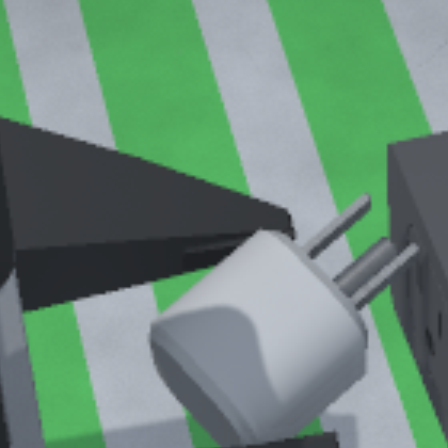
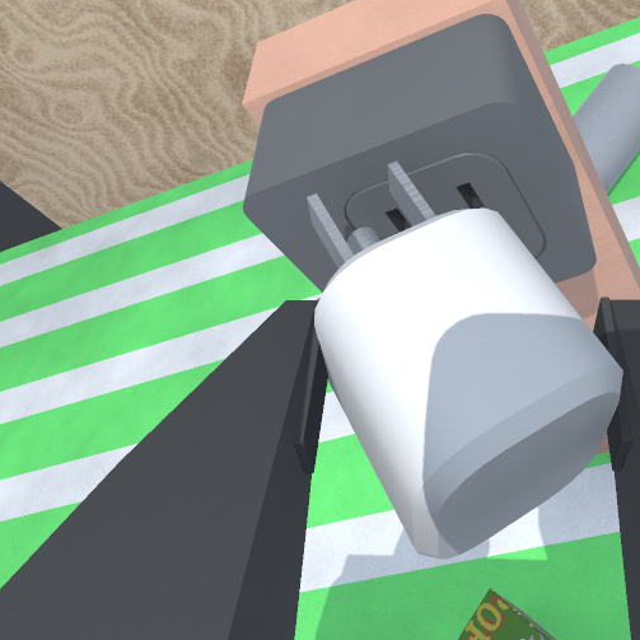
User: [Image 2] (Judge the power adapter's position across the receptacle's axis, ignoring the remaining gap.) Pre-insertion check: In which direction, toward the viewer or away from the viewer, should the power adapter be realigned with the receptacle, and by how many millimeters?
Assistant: Away from the viewer, 8.7 mm
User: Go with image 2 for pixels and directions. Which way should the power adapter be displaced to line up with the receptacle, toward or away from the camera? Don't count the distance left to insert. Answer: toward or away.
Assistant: away
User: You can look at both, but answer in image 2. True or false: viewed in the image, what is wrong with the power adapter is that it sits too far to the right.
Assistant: False
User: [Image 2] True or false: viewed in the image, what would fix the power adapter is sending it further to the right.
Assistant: True
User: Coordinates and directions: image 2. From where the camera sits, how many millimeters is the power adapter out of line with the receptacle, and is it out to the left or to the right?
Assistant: 14.8 mm, to the left
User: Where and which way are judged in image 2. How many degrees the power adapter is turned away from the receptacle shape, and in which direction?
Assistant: 24.2° clockwise
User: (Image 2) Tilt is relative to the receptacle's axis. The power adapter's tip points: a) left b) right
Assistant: a
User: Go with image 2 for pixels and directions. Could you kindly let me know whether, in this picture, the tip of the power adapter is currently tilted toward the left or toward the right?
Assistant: The tip is tilted toward the left.
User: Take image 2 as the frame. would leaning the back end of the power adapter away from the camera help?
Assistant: no
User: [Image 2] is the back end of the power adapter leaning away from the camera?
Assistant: yes
